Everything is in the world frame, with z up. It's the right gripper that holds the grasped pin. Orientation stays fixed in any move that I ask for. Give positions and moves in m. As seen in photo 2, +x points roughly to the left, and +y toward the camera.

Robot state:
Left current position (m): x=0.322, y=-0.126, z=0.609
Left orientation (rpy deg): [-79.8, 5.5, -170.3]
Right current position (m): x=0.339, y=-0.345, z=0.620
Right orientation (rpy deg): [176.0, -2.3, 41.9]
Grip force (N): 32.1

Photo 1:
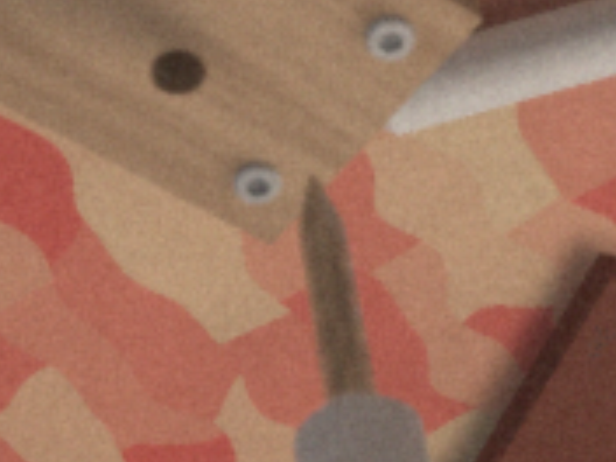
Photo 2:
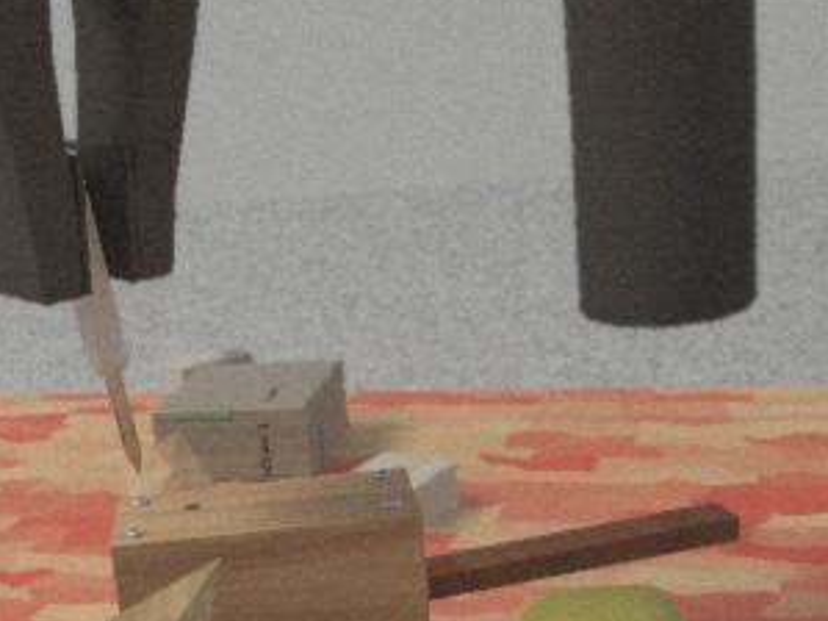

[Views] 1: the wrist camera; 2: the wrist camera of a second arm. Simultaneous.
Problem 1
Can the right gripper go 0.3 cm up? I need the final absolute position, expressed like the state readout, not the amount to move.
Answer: x=0.339, y=-0.345, z=0.623
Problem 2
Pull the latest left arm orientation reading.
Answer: [-79.8, 5.5, -170.3]
